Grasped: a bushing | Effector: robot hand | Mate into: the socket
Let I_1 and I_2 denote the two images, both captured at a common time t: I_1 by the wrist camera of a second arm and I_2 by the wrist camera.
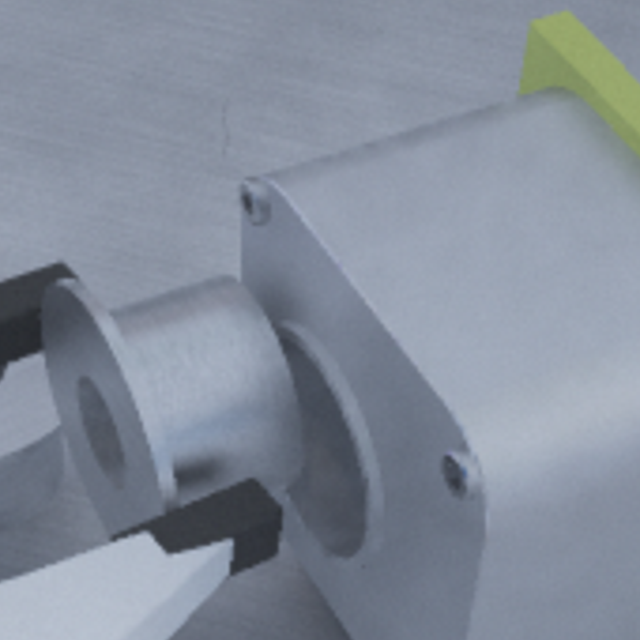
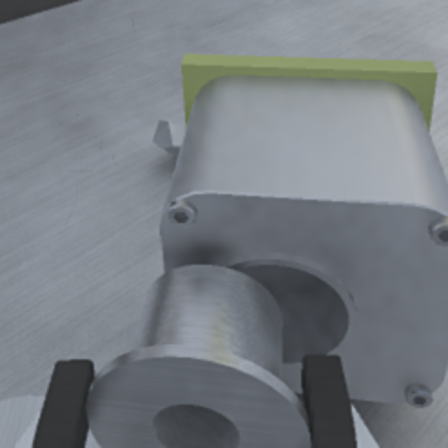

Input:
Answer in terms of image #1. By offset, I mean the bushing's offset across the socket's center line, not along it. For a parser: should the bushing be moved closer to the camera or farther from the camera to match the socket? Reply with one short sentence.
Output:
It should be moved closer to the camera.
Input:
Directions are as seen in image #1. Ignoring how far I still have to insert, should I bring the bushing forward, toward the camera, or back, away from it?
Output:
I should bring it forward.
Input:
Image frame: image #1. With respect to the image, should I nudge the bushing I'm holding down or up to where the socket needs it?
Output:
down
